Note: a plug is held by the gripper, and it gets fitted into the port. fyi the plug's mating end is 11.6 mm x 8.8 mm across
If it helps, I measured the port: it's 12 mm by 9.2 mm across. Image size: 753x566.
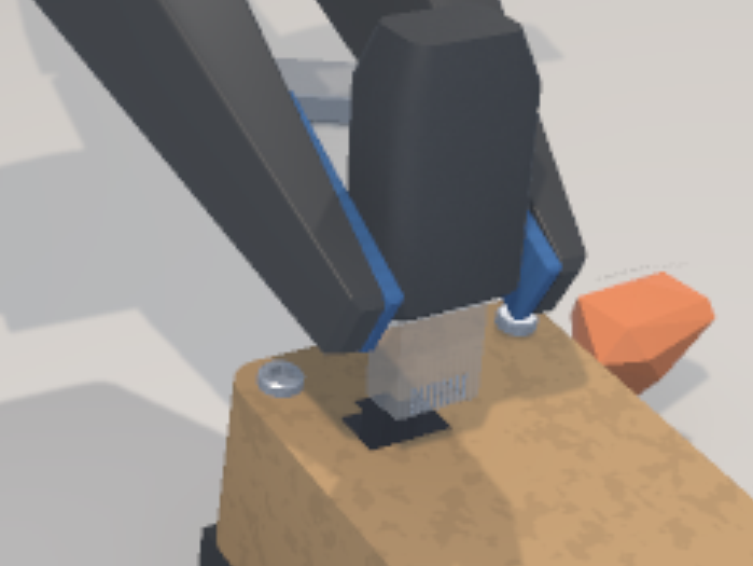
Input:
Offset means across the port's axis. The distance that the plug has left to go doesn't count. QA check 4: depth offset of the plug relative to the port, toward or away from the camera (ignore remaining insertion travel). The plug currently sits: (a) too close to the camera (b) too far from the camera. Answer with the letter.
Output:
a

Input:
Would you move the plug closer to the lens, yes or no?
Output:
No

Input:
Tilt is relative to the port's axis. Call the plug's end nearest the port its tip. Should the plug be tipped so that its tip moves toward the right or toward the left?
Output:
Its tip should move toward the left.

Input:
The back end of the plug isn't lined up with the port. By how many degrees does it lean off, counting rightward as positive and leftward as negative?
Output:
-6°

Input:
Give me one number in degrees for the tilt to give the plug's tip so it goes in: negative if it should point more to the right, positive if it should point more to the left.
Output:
+6°

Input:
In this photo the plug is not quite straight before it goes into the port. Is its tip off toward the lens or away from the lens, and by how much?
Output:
Toward the lens, 3°

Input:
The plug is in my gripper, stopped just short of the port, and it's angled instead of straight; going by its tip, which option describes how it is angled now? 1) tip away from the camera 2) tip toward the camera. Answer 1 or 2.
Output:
2

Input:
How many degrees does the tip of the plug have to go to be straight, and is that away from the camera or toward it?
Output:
3°, away from the camera

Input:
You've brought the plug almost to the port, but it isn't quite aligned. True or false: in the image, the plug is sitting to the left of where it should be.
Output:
False
